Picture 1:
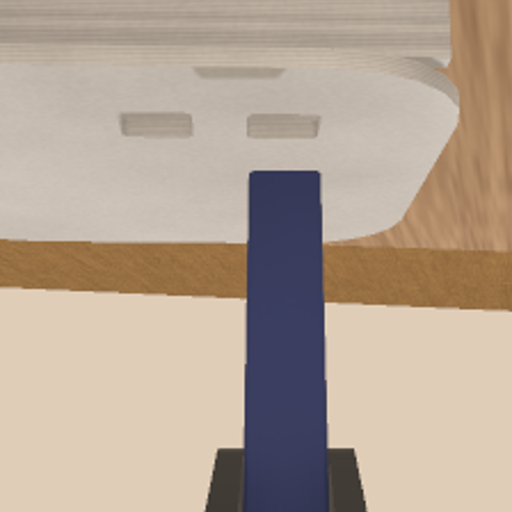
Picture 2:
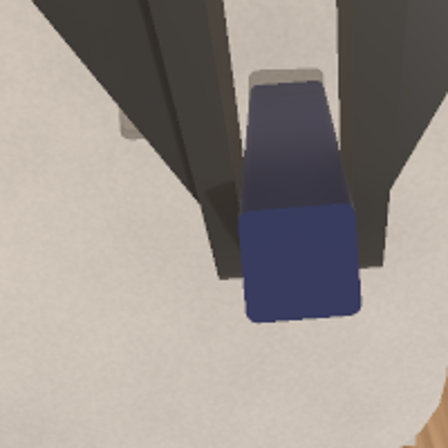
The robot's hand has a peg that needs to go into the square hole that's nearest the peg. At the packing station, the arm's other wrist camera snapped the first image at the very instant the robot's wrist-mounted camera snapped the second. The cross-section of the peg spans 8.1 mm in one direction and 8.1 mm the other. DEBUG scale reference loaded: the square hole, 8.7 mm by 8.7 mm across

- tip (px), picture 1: [284, 191]
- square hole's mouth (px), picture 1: [283, 126]
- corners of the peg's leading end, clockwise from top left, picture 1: [248, 170], [321, 170], [319, 211], [250, 211]
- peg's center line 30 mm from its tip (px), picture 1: [285, 433]
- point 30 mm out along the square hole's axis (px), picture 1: [284, 377]
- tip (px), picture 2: [289, 119]
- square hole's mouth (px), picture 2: [286, 102]
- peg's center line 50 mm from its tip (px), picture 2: [299, 248]
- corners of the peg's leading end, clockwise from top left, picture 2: [249, 85], [323, 79], [329, 152], [255, 158]
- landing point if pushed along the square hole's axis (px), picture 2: [286, 80]
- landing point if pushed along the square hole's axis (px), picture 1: [284, 118]
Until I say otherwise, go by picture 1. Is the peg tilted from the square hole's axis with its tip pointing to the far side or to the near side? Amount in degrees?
far side, 19.2°
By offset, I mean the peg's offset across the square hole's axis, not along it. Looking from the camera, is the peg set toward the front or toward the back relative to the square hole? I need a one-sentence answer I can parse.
It is set toward the front.
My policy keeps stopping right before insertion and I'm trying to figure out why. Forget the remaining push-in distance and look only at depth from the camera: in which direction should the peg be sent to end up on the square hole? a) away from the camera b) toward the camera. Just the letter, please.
a
